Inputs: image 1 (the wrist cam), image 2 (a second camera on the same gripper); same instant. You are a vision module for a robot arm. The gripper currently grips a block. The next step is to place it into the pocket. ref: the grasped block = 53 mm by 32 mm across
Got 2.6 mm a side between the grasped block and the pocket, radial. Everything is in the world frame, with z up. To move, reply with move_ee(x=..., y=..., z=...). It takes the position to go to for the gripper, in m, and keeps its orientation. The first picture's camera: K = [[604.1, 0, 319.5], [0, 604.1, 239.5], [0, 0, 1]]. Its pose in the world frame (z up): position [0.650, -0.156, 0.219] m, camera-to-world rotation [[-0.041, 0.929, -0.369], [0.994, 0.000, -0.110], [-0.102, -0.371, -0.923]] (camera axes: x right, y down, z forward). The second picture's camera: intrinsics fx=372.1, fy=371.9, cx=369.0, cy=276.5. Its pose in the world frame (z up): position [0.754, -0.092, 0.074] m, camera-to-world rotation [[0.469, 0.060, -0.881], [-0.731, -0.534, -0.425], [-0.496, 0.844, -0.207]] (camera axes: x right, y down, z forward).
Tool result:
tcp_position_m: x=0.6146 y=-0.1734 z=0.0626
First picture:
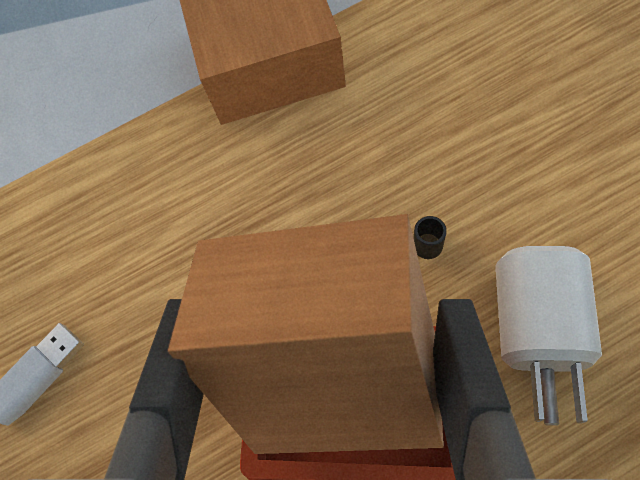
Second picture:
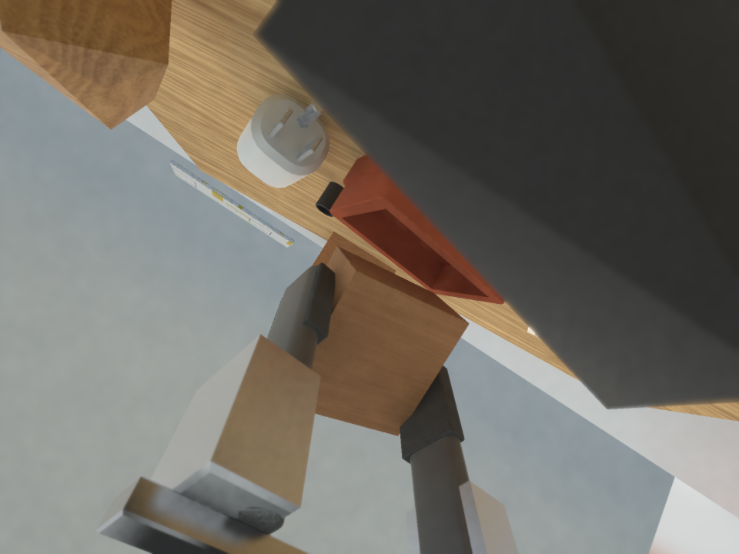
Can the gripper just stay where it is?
move_ee(x=0.6146, y=-0.1734, z=0.0626)
